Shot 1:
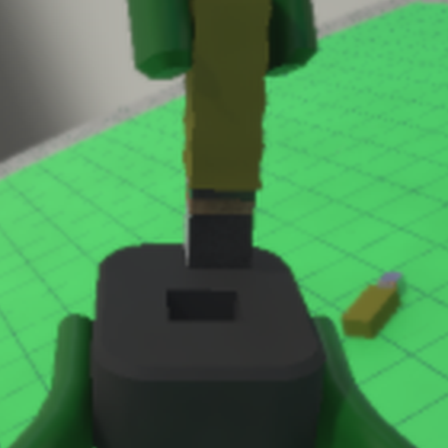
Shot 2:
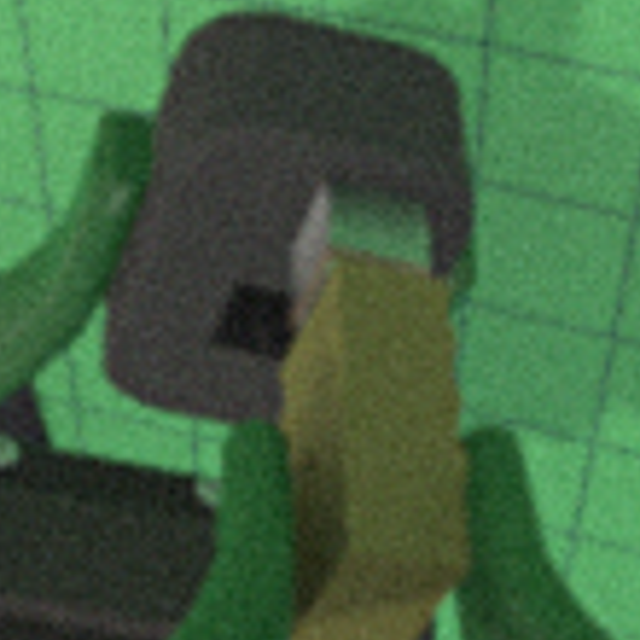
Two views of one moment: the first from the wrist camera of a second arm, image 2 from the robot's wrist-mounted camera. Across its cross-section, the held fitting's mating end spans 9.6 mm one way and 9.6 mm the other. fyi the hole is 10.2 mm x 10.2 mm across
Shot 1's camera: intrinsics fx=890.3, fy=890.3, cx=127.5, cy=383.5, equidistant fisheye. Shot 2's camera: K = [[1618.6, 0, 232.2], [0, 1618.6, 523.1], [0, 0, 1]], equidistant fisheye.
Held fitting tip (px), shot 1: [216, 257]
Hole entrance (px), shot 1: [203, 305]
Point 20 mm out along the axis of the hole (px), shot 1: [209, 166]
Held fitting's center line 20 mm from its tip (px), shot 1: [221, 133]
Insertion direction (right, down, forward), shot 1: [0.00, 0.87, 0.50]
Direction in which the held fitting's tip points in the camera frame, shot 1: [0.00, 0.87, 0.50]
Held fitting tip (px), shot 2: [358, 220]
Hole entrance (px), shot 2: [269, 324]
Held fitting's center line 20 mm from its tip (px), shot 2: [365, 383]
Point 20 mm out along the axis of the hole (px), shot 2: [268, 483]
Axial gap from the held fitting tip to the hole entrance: 0 mm
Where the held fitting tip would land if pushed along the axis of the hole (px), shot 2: [358, 218]
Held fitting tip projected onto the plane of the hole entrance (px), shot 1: [216, 258]
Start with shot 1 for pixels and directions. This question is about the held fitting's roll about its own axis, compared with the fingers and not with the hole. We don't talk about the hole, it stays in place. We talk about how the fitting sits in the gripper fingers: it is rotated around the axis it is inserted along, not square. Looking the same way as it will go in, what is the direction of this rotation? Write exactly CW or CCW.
CW
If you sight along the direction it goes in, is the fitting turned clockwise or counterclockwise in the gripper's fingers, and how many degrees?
Clockwise, 16 degrees
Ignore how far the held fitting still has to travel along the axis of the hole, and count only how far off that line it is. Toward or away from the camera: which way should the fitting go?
Toward the camera
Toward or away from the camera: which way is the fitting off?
Away from the camera
